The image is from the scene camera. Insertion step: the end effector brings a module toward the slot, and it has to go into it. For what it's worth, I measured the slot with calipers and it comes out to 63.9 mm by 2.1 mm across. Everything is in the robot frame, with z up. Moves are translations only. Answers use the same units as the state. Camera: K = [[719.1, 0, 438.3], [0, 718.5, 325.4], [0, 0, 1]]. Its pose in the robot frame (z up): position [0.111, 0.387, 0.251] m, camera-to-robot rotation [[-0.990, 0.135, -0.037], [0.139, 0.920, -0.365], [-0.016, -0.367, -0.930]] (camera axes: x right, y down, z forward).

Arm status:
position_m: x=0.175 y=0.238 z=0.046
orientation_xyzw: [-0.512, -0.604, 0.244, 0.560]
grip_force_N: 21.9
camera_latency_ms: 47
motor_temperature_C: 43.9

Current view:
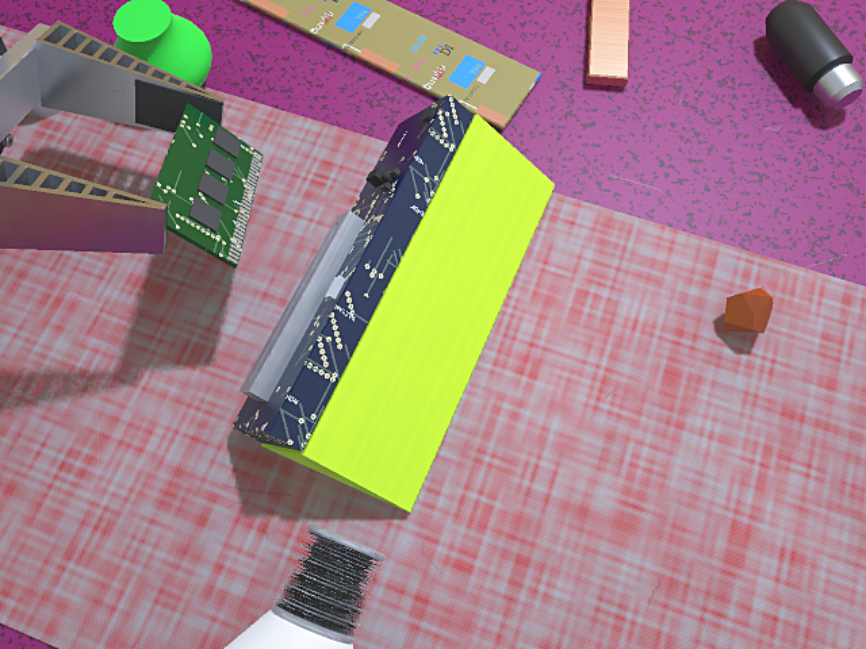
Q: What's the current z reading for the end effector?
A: 0.046
